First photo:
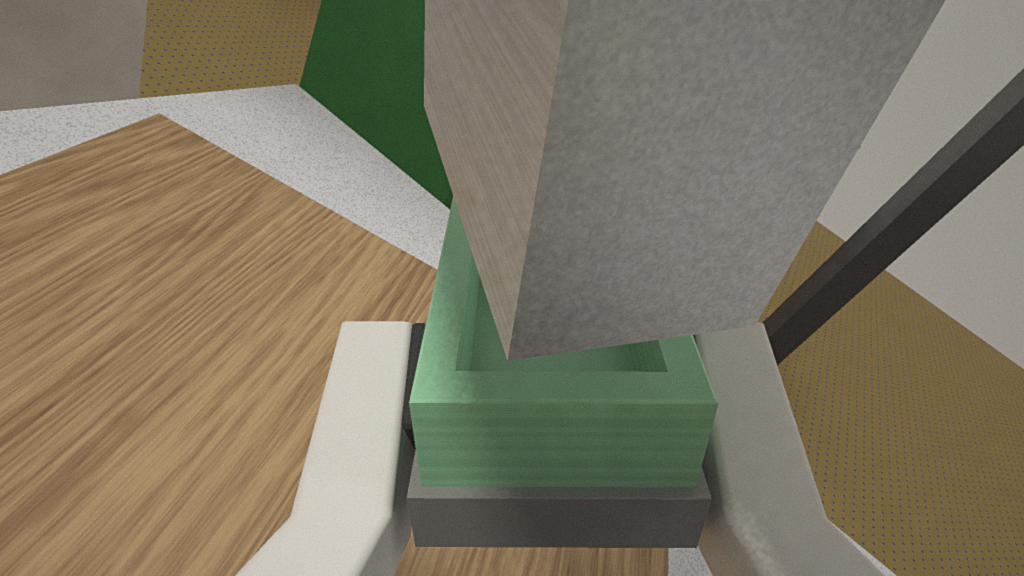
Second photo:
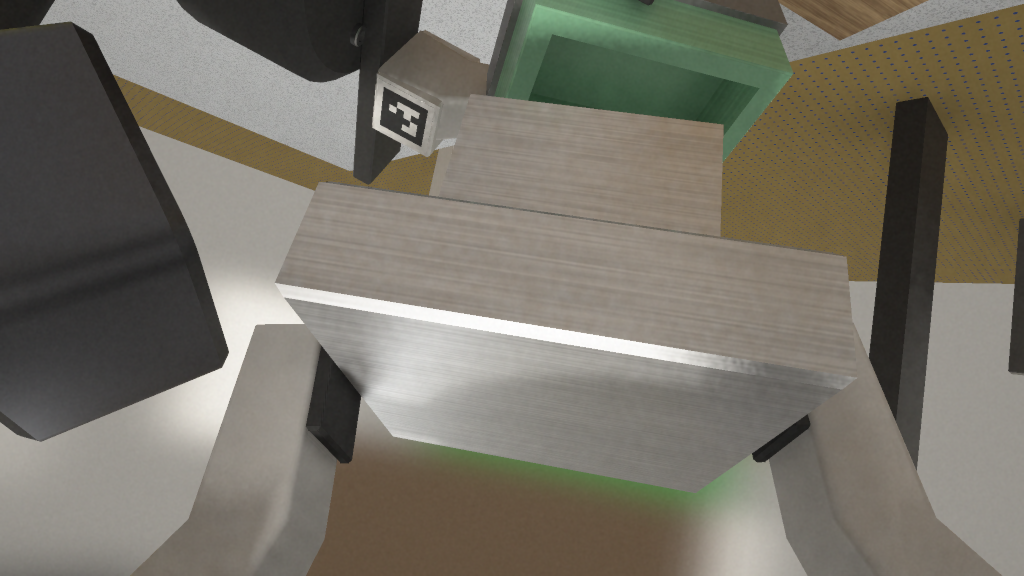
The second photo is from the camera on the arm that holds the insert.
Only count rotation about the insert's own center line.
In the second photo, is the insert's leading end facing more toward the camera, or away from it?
away

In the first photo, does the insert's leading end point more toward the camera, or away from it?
away
